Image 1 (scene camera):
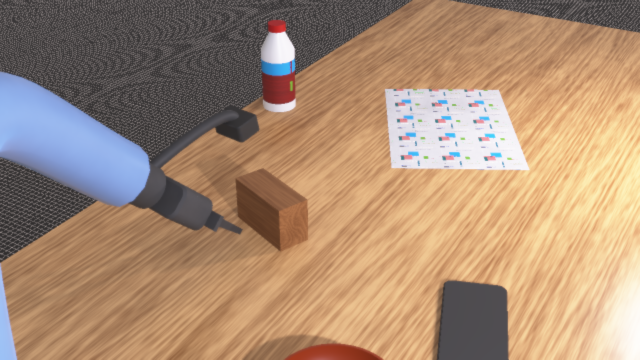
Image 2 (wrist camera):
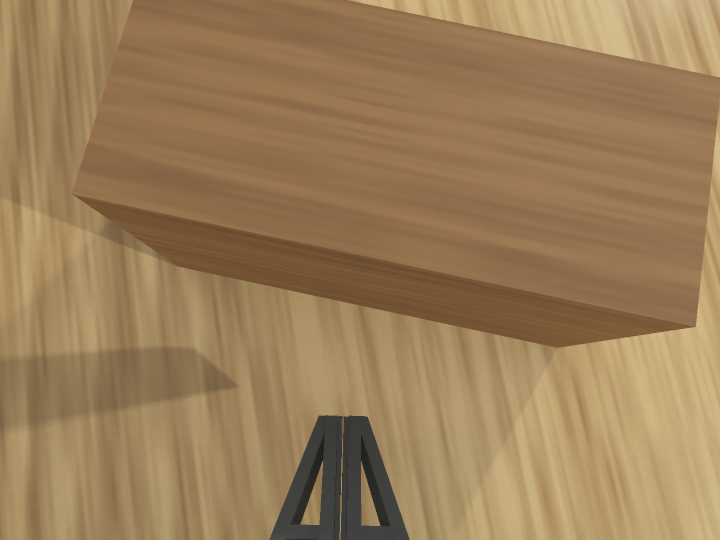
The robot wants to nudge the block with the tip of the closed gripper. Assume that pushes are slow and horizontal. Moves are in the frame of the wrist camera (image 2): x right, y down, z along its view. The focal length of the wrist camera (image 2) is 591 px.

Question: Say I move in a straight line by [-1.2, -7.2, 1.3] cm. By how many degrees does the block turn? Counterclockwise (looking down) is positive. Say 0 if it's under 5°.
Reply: -39

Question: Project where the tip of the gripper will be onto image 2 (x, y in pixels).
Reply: [295, 123]

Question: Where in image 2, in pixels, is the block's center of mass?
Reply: [392, 191]

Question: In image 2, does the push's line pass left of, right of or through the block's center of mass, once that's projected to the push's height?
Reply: Left of it

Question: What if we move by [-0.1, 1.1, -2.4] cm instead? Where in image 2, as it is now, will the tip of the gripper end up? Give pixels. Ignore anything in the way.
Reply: [335, 523]

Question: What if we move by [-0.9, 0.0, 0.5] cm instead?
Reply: [305, 421]

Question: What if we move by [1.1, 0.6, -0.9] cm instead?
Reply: [394, 468]
